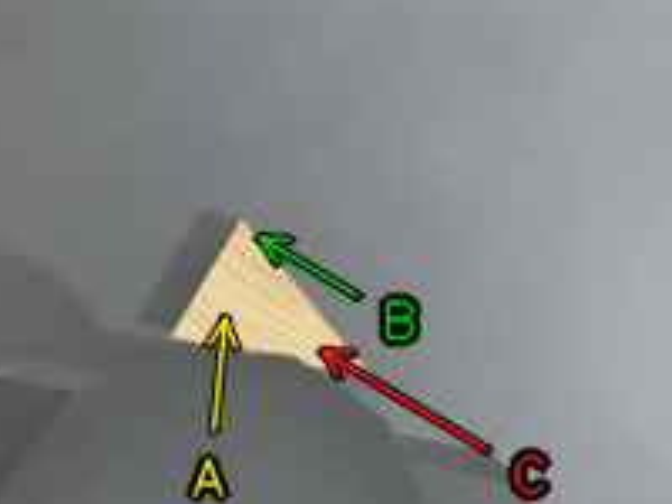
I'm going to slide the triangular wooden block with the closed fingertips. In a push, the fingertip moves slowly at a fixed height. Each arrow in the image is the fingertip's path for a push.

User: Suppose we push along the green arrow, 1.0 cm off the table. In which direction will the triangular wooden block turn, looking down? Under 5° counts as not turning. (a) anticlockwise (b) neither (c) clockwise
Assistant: a

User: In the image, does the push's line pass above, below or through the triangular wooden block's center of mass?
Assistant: Above it

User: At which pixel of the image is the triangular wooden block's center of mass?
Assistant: (262, 309)

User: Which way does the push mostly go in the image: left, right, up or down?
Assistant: left

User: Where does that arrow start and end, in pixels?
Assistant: From (357, 296) to (260, 238)
